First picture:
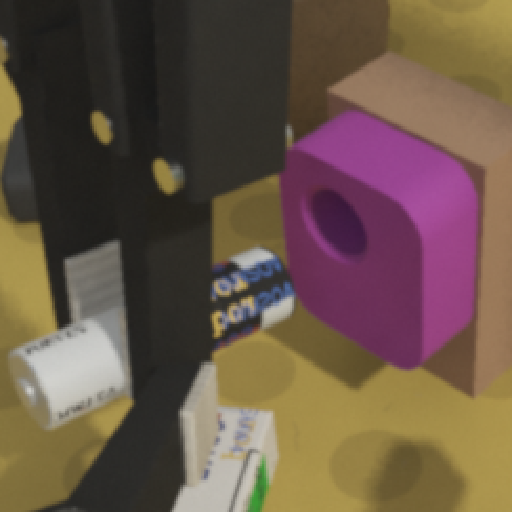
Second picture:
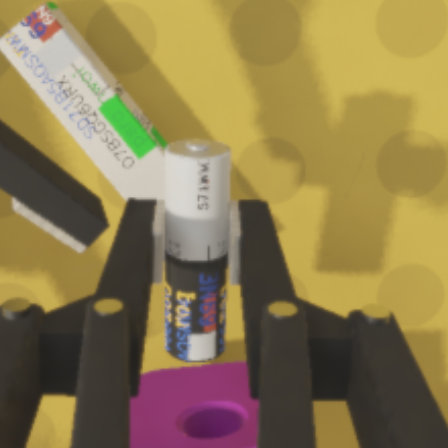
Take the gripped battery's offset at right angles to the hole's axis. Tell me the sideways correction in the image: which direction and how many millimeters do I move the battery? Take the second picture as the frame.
Right, 1.9 mm

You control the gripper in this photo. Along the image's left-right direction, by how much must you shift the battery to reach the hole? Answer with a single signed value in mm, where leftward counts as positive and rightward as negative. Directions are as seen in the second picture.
-1.9 mm

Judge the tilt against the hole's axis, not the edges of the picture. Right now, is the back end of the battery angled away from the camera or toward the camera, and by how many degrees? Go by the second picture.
Toward the camera, 8 degrees

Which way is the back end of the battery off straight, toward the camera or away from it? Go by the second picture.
Toward the camera, by 8°.

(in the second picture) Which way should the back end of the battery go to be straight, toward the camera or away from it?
Away from the camera, by 8°.

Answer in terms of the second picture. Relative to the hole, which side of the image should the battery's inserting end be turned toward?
Right

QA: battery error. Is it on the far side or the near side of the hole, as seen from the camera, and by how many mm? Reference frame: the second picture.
Far side, 0.8 mm

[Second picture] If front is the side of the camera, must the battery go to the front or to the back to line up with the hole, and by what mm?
To the front, 0.8 mm.
